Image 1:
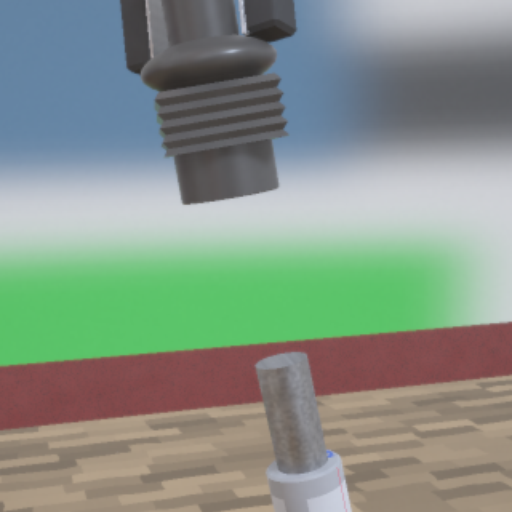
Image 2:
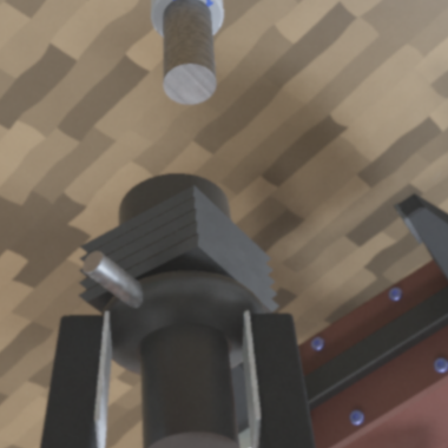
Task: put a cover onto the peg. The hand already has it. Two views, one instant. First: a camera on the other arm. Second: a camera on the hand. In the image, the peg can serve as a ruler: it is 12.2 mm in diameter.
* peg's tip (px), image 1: x=281, y=360
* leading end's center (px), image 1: x=230, y=196
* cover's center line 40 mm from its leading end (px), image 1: x=198, y=7
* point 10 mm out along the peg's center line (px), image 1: x=272, y=318
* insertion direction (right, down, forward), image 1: [0.21, 0.95, 0.22]
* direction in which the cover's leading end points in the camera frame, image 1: [0.17, 0.96, 0.22]
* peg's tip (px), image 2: x=189, y=84
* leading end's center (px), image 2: x=174, y=211
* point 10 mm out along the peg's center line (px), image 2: x=190, y=114
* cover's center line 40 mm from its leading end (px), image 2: x=186, y=388
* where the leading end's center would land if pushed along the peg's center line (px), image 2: x=172, y=83
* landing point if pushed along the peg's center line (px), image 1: x=266, y=361

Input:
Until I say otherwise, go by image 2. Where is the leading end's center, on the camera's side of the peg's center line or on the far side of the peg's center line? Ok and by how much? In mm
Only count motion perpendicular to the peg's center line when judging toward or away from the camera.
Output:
camera's side, 0.4 mm

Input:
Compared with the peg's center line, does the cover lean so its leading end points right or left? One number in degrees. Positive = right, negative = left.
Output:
-2

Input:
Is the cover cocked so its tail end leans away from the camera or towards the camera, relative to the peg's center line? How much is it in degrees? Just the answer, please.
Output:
towards, 1 degree
